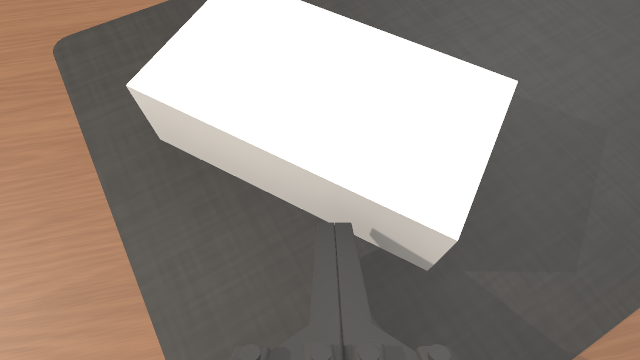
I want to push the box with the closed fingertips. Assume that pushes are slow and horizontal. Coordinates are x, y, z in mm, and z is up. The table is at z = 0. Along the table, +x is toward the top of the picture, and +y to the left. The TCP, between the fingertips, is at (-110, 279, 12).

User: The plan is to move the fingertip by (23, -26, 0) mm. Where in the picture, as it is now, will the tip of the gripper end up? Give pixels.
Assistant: (400, 189)

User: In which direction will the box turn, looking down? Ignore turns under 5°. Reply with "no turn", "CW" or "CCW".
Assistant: CCW
